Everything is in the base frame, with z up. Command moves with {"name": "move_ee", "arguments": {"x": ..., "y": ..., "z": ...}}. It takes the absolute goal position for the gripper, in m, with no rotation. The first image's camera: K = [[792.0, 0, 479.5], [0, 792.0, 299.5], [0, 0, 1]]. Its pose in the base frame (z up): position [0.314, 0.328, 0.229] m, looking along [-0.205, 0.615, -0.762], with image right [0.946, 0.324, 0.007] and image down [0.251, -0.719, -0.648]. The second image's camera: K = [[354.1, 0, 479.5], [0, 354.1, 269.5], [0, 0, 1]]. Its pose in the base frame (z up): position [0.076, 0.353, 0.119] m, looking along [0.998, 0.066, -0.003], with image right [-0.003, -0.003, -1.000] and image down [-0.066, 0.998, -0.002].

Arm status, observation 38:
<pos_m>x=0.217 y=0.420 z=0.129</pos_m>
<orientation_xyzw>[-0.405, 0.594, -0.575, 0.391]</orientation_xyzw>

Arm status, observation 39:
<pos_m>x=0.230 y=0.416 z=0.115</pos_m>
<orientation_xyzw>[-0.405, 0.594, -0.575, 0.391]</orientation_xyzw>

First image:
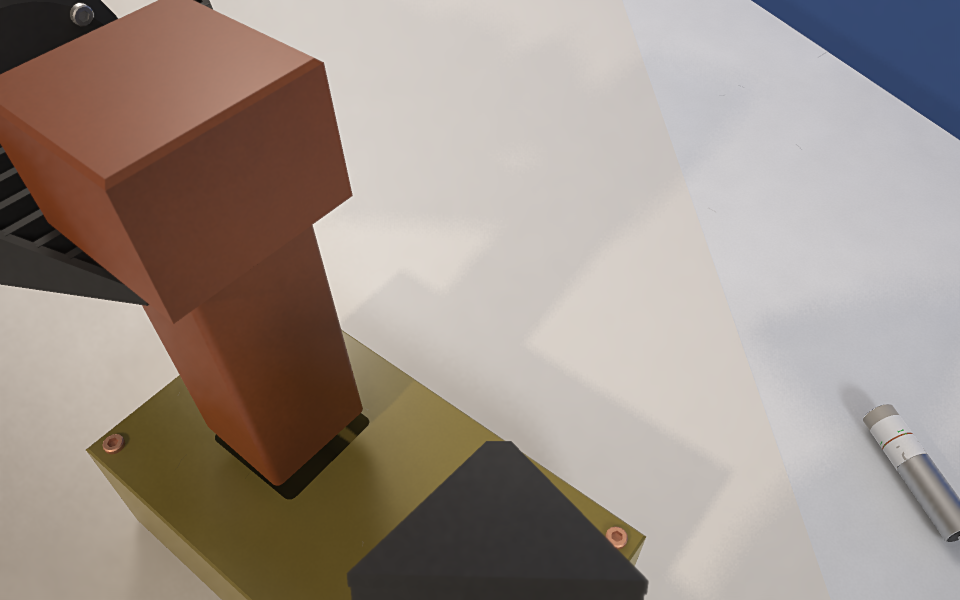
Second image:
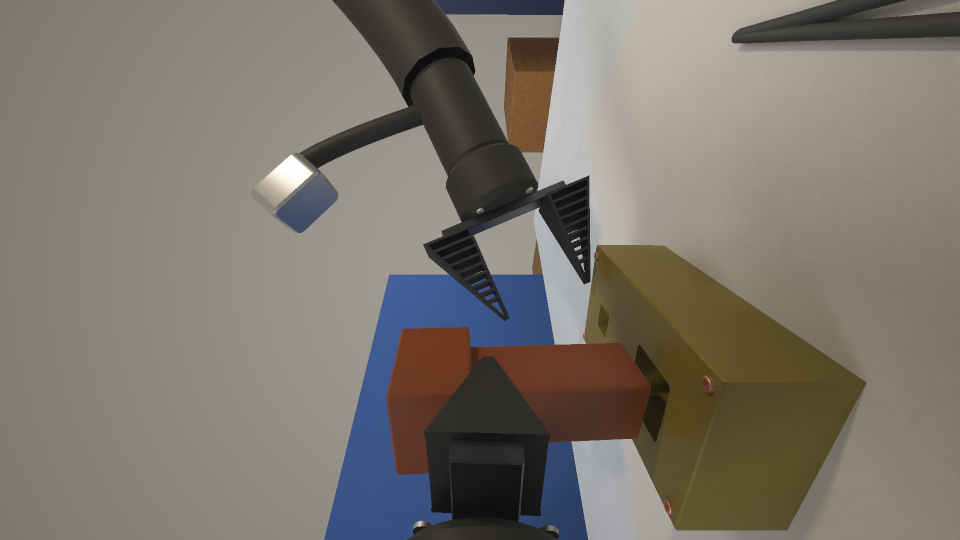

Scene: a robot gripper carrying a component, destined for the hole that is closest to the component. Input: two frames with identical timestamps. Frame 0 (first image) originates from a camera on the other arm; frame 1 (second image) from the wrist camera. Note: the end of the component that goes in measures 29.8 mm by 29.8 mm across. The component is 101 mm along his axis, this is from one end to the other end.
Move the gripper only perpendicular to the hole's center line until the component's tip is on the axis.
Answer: {"name": "move_ee", "arguments": {"x": 0.230, "y": 0.417, "z": 0.115}}
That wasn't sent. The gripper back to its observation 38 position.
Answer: {"name": "move_ee", "arguments": {"x": 0.217, "y": 0.420, "z": 0.129}}
